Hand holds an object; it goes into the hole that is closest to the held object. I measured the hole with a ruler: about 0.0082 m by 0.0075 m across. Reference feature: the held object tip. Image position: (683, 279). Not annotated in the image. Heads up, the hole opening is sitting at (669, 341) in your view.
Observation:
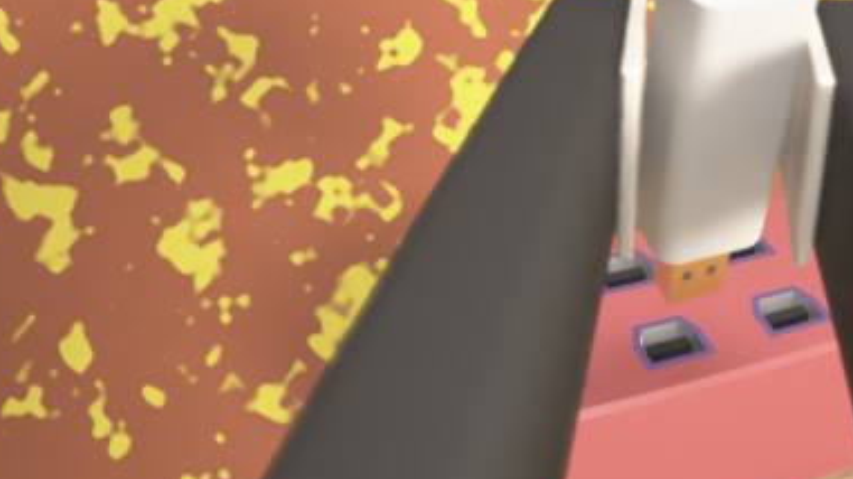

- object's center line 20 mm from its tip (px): (702, 178)
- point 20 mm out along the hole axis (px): (671, 226)
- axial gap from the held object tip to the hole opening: 11 mm
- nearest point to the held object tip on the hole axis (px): (670, 279)
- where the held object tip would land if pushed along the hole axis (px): (682, 340)

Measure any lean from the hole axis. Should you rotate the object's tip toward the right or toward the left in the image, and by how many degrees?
Toward the right, 6°

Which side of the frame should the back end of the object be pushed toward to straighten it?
Left

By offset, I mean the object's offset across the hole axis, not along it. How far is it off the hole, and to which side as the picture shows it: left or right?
2 mm to the right

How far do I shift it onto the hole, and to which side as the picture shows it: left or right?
2 mm to the left

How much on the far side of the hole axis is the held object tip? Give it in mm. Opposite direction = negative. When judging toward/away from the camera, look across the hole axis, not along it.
0

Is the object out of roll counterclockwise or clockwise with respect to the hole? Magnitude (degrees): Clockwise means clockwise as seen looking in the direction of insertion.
1° counterclockwise

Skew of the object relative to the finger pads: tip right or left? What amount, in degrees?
4° left

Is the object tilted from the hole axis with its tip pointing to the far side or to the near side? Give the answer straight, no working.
far side

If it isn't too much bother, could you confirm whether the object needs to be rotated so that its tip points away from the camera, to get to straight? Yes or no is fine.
No
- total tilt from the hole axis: 15°
